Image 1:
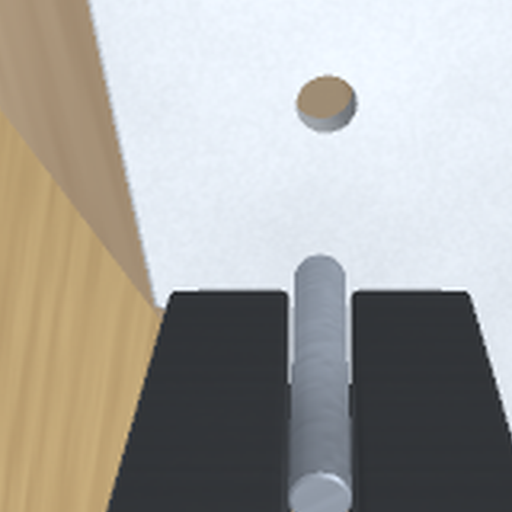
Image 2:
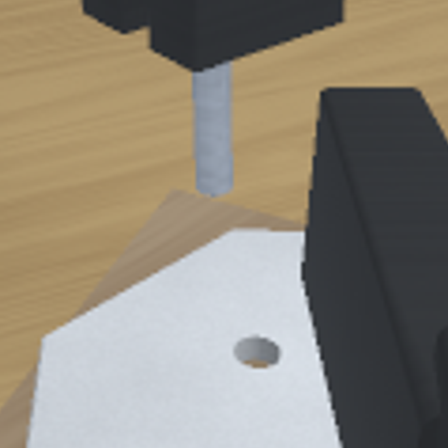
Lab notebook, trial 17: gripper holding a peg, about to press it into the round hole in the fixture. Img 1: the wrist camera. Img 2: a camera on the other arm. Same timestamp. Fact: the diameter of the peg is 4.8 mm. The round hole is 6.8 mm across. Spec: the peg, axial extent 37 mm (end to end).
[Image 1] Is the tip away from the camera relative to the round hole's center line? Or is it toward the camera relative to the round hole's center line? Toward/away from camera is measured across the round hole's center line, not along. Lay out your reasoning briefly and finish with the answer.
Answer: Image 1: tip at (320, 276), round hole at (326, 104)
Image 2: tip at (214, 188), round hole at (257, 352)
Let g be the gap along the axis, d the offset away from image 1's camera, and s the offset to the right in image 1
s ≈ -5.2 mm
In image 1 it looks 15.4 mm out along the axis: 0.38 g + 0.92 d + 0.04 s = 15.4
In image 2 it looks 20.5 mm out along the axis: 0.76 g - 0.54 d - 0.37 s = 20.5
Solving: g = 28.2 mm, d = 5.3 mm
Final answer: Away
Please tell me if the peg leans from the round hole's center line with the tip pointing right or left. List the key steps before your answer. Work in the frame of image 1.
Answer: Tip at (320, 276)
30 mm back along its center line: (320, 450)
If it were straight, that would be at (360, 448)
The difference has a component of 39.7 px left
At about 12.57 px/mm, that's 39.7 / 12.57 = 3.2 mm
Its rear end leans asin(3.2 / 30) = 6° that way, so its tip points right
Final answer: Right
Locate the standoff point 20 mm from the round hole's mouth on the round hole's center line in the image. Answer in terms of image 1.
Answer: (349, 178)
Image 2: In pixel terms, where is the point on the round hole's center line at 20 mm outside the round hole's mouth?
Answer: (266, 238)
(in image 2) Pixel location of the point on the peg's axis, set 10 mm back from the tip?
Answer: (212, 119)
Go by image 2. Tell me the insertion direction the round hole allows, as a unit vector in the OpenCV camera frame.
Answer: [0.01, 0.82, 0.57]
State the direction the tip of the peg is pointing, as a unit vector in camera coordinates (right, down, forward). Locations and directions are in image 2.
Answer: [0.07, 0.87, 0.49]
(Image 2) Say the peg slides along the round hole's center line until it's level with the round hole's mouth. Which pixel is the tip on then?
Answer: (205, 353)
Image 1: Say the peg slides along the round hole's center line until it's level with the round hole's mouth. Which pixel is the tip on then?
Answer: (292, 159)
